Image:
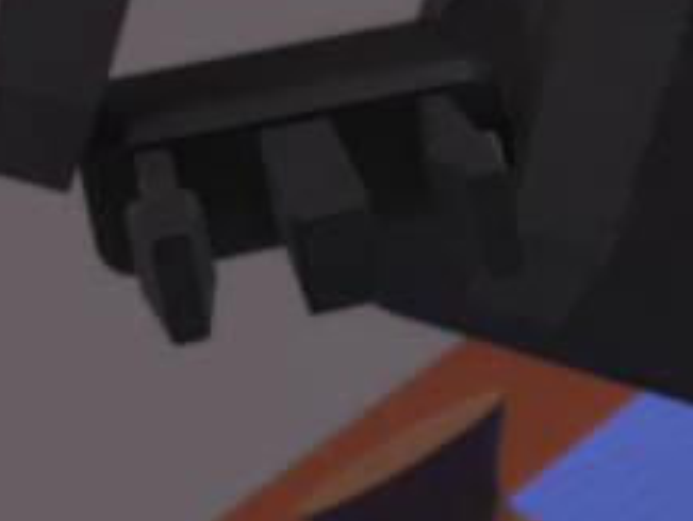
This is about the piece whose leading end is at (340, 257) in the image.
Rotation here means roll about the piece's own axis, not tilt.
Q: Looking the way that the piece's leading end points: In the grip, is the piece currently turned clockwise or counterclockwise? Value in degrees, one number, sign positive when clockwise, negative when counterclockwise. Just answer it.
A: 27
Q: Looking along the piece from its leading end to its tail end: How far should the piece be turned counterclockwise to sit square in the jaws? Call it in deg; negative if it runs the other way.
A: -27
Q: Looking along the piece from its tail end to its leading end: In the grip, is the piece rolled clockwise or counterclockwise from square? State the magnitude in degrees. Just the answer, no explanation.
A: 27° clockwise
